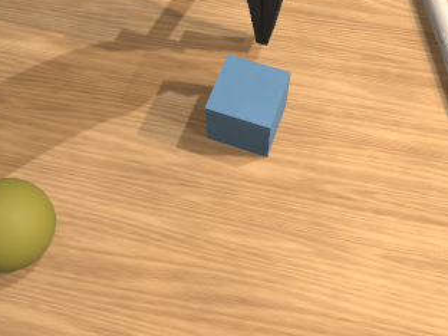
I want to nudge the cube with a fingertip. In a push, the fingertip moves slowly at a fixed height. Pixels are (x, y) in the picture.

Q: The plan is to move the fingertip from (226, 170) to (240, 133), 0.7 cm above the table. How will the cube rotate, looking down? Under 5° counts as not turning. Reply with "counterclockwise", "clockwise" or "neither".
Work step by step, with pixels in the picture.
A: In the picture, it goes mostly up.
The center of mass is at (248, 106). Projected to the push's height, it's at (247, 116).
The push's line passes through the center of mass.
Pushing up, through the center of mass, slides it with almost no turn.
Answer: neither
